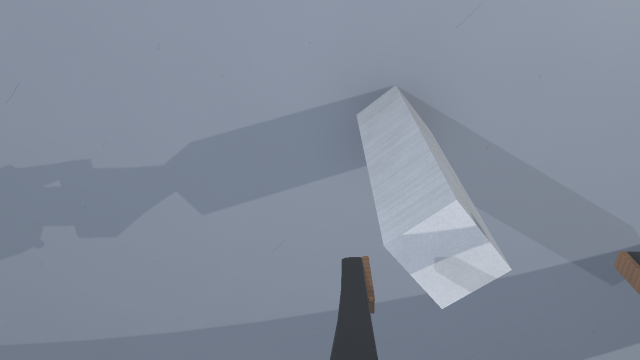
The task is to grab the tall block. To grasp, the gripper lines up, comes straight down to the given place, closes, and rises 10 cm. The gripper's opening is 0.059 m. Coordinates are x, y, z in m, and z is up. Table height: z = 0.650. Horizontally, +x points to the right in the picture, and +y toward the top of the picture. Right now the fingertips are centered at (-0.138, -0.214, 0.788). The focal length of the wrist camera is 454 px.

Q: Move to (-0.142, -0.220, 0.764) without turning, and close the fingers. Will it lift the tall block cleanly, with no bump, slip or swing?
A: No

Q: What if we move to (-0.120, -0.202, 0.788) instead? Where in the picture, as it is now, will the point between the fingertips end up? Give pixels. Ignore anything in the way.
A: (582, 215)

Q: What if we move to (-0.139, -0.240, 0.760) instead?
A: (446, 270)

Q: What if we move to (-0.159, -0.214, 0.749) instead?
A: (385, 184)
